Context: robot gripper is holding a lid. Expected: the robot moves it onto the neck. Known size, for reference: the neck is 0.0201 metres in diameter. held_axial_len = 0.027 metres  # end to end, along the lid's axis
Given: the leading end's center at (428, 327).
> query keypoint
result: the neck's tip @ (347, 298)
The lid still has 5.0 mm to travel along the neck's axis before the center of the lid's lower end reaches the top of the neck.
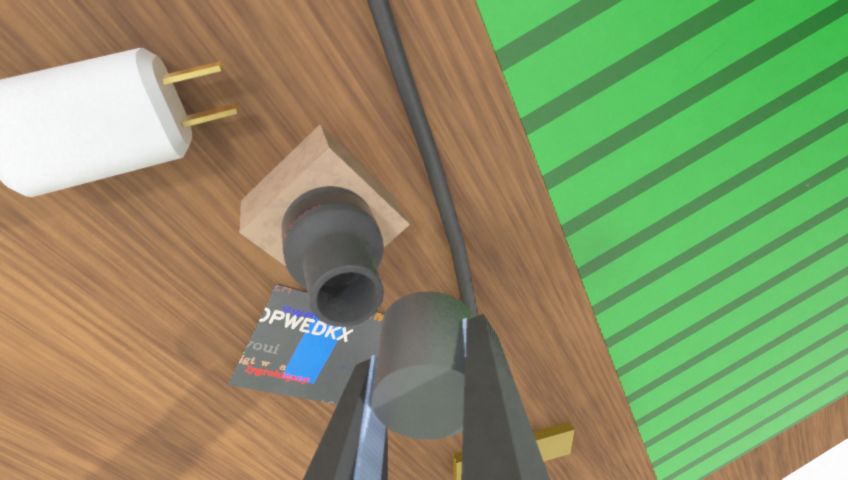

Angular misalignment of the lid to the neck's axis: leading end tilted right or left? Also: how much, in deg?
right, 17°
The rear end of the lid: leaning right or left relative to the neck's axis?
left
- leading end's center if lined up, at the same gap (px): (350, 309)
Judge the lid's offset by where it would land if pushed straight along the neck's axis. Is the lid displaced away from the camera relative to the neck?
Yes
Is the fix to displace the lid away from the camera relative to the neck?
No
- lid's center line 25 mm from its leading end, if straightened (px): (458, 392)
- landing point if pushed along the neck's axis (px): (423, 316)
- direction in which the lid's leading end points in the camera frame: [0.02, -0.53, 0.85]
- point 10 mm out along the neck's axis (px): (353, 321)
